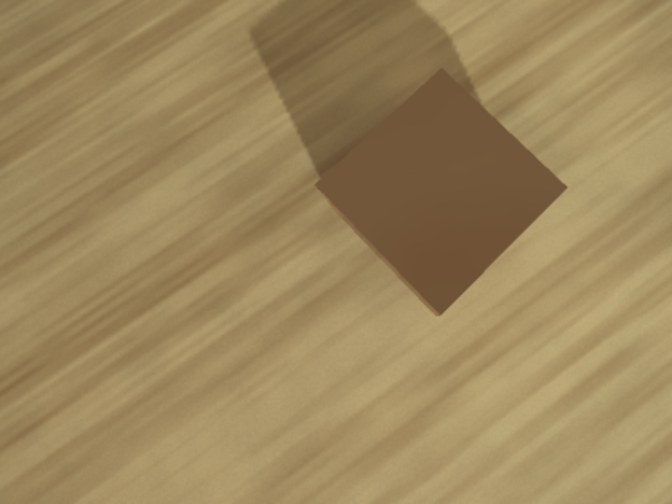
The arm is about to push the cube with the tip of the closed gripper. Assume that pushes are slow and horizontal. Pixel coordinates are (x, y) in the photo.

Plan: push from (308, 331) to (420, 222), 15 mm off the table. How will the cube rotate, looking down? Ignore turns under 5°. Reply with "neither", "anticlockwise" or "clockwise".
neither
